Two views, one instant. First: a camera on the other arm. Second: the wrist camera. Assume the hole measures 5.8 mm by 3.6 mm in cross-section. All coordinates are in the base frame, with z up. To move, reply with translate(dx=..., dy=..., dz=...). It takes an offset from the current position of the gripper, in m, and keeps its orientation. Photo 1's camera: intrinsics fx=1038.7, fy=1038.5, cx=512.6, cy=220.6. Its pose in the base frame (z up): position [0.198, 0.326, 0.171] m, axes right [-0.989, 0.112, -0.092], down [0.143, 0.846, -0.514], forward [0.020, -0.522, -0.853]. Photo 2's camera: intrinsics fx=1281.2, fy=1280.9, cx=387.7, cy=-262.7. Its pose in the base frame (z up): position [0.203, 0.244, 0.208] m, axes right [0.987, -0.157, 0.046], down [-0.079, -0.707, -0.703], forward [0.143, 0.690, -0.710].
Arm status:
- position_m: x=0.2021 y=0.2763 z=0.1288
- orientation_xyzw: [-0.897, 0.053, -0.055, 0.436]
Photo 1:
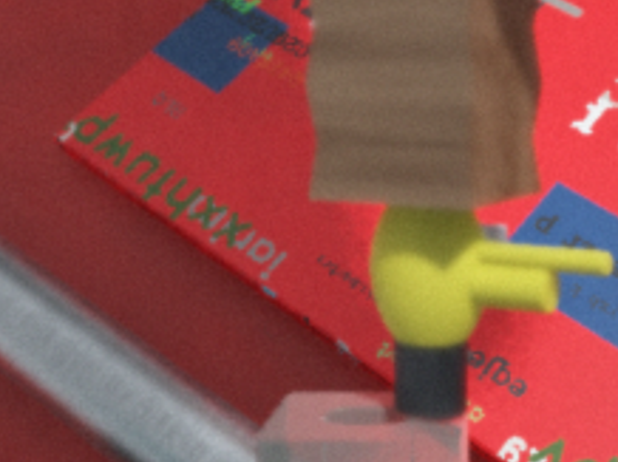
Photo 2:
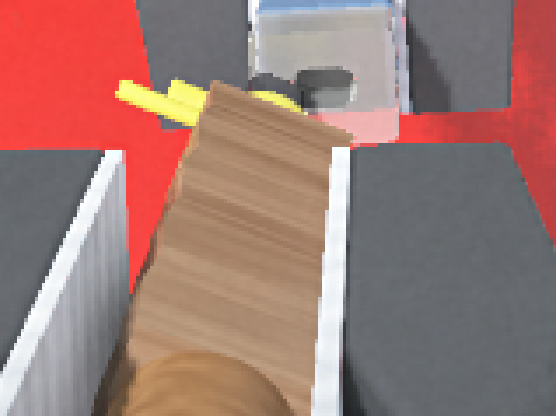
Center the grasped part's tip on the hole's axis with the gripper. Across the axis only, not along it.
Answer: translate(dx=0.0041, dy=-0.0005, dz=0.0003)
